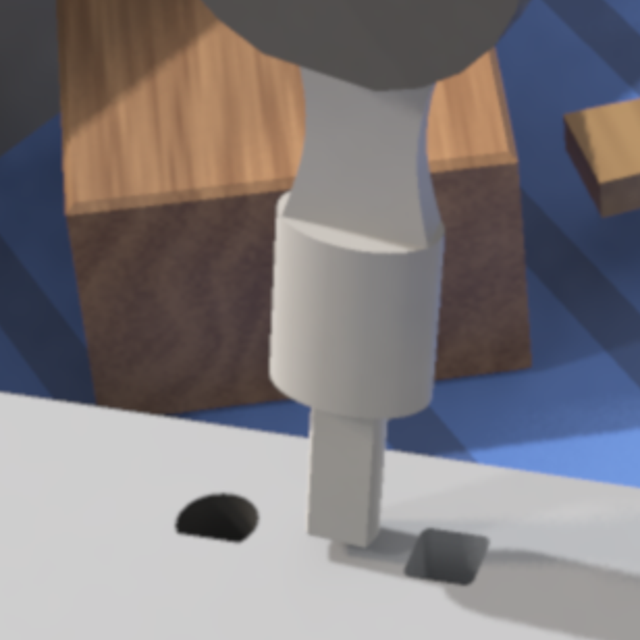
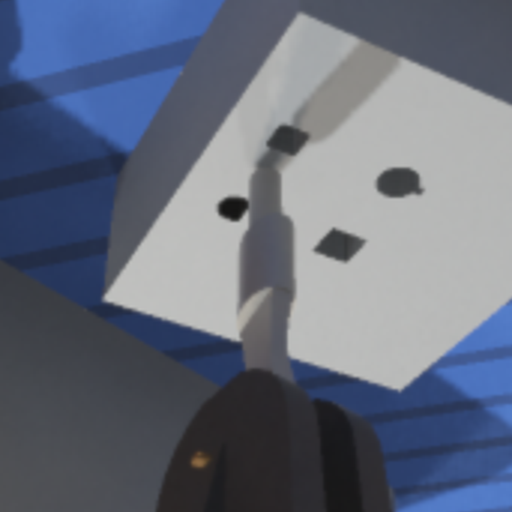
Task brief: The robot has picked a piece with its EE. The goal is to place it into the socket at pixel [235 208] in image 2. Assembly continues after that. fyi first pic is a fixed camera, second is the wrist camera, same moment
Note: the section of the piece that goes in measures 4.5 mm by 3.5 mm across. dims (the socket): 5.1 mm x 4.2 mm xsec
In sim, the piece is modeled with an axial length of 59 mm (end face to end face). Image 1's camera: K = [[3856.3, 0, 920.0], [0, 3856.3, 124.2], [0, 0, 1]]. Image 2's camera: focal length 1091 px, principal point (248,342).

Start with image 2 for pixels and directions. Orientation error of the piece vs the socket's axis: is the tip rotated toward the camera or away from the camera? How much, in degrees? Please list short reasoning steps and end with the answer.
If it were straight, the piece would be seen about 47° from end-on
It's seen about 40° from end-on
Its tail end leans 47 - 40 = 7° toward the camera, so its tip points away from the camera
Final answer: away, 7°

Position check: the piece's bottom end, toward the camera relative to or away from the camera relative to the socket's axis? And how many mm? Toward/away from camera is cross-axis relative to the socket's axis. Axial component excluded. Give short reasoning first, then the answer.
Image 2: tip at (266,180), socket at (235,208)
Image 1: tip at (342,528), socket at (217,521)
Let g be the gap along the axis, d the offset away from image 2's camera, and s the offset to the right in image 2
s ≈ 4.0 mm
In image 2 it looks -3.8 mm out along the axis: 0.75 g + 0.66 d - 0.01 s = -3.8
In image 1 it looks 7.3 mm across the axis (right is positive): -1.0 d + 0.02 s = 7.3
Solving: g = 1.3 mm, d = -7.2 mm
Final answer: toward, 7.2 mm
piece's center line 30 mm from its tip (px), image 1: (366,131)
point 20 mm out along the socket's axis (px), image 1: (182,269)
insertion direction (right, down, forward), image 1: [-0.01, 0.80, 0.61]
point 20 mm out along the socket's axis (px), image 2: (231,329)
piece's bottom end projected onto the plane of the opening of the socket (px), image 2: (266,172)
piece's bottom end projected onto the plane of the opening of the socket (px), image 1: (344,545)

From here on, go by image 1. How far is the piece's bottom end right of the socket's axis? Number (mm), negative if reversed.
7.4
